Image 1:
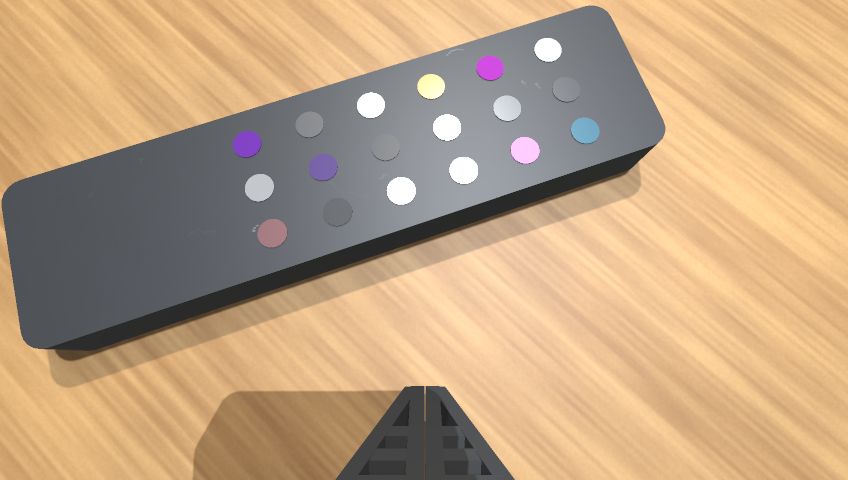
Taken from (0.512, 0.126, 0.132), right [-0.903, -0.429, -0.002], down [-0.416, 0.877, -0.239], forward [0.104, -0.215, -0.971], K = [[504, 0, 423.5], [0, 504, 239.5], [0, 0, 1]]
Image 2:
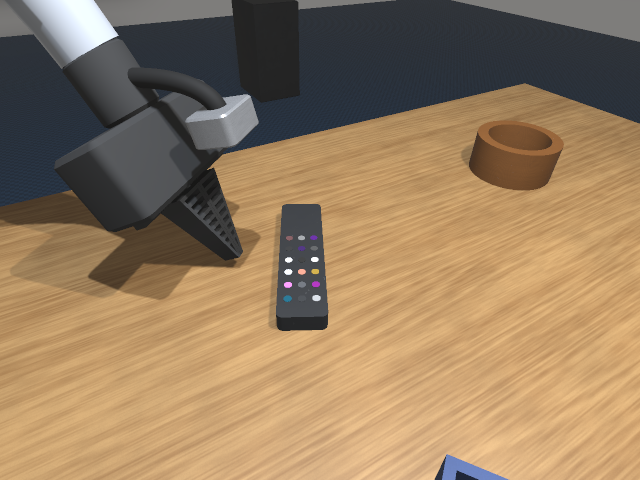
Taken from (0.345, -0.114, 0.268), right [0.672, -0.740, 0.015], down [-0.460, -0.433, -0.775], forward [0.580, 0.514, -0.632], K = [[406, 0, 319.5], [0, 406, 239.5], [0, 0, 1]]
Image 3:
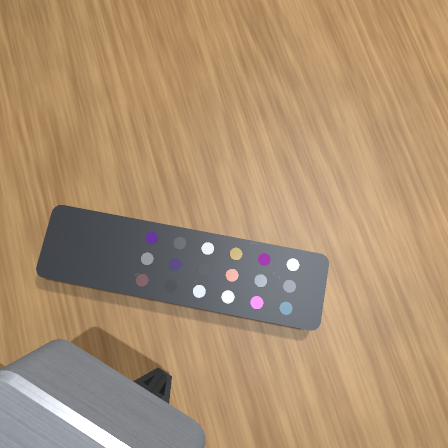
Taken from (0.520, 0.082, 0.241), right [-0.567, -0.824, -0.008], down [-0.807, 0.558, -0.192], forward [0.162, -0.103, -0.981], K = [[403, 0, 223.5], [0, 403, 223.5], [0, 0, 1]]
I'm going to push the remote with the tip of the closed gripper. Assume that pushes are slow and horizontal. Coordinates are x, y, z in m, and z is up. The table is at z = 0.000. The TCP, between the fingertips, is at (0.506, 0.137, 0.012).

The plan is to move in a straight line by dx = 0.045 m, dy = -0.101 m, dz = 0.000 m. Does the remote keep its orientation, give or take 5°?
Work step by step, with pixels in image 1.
The push goes from (425, 421) to (436, 0).
In image 1, it goes mostly up.
The center of mass is at (344, 175). Projected to the push's height, it's at (342, 169).
The push's line passes right of the center of mass.
Pushing up, right of the center of mass, turns it counterclockwise.
Answer: No
